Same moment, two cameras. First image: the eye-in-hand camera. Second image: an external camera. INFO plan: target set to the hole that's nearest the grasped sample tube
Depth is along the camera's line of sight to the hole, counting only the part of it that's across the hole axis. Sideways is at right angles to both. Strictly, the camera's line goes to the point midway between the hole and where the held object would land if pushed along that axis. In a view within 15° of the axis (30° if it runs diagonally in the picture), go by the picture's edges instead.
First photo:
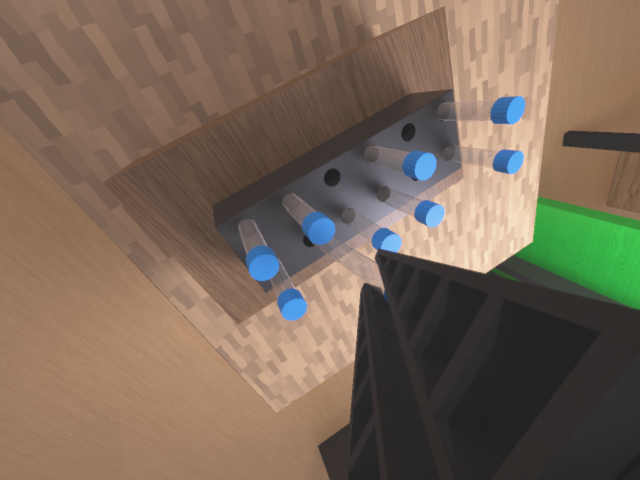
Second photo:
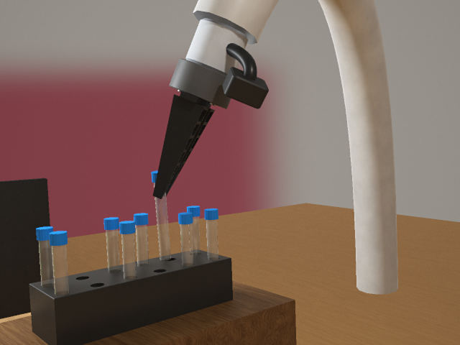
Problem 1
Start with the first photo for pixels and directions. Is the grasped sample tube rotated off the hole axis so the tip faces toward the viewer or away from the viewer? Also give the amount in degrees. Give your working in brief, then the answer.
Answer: If it were straight, the grasped sample tube would be seen about 33° from end-on
It's seen about 30° from end-on
Its tail end leans 33 - 30 = 3° toward the viewer, so its tip points away from the viewer
Answer: 3 degrees away
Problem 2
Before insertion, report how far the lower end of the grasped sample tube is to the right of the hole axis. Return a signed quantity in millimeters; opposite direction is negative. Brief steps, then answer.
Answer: Tip at (318, 237), hole at (311, 239)
Gap along the axis ≈ 0.9 mm
Pushed straight in, it lands at (317, 237)
Its miss has a component of 6.0 px to the right
Scale that way ≈ 1.23 px/mm
Offset = 6.0 / 1.23 = 4.9 mm
Answer: 4.9
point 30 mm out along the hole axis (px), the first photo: (326, 255)
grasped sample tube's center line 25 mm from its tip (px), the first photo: (332, 247)
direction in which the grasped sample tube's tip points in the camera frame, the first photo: [-0.43, -0.27, 0.86]
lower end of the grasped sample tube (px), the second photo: (165, 259)
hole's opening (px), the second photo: (170, 259)
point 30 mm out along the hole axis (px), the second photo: (169, 234)
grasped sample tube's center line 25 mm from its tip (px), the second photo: (163, 239)
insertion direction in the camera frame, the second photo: [0.04, 1.00, 0.07]
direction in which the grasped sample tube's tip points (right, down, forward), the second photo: [0.05, 0.98, 0.20]
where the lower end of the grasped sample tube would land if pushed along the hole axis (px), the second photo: (165, 259)
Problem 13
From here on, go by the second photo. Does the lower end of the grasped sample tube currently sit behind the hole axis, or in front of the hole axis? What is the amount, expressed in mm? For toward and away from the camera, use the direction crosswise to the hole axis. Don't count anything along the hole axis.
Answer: 1.4 mm in front
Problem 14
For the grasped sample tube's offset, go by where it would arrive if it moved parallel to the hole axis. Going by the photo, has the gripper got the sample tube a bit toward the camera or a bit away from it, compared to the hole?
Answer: A bit toward the camera, 1.4 mm.
